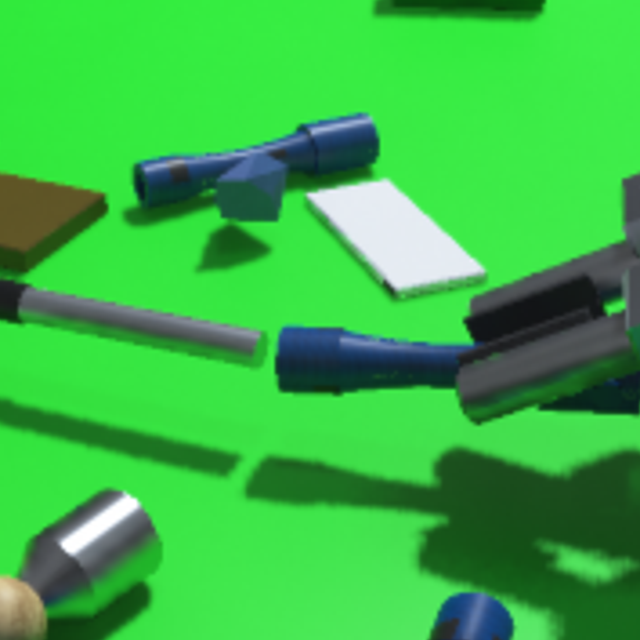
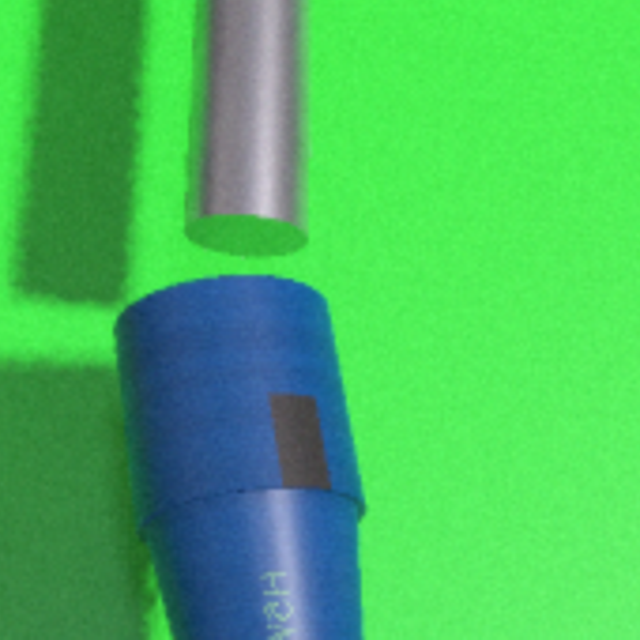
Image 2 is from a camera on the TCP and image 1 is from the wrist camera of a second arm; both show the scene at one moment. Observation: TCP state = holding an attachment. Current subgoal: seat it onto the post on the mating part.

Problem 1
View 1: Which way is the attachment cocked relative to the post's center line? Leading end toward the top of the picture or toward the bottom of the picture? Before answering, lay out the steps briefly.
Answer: Leading end at (282, 359)
30 mm back along its center line: (427, 365)
If it were straight, that would be at (422, 387)
The difference has a component of 22.9 px toward the top of the picture
At about 5.04 px/mm, that's 22.9 / 5.04 = 4.5 mm
Its rear end leans asin(4.5 / 30) = 9° that way, so its leading end points toward the bottom of the picture
Answer: Down

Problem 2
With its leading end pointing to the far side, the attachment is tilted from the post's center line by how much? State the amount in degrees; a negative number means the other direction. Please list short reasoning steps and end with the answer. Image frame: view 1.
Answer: If it were straight, the attachment would be seen about 71° from end-on
It's seen about 78° from end-on
Its rear end leans 78 - 71 = 7° to the far side, so its leading end points to the near side
Answer: -7
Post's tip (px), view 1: (261, 350)
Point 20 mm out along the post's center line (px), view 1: (352, 368)
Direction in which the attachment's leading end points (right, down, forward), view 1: [-0.95, -0.05, 0.30]
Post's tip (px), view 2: (245, 236)
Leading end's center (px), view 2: (220, 315)
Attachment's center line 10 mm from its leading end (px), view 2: (244, 476)
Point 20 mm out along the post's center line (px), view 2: (235, 565)
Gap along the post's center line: 5.2 mm
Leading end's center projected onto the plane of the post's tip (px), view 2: (222, 235)
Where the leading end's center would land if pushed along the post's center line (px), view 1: (258, 354)
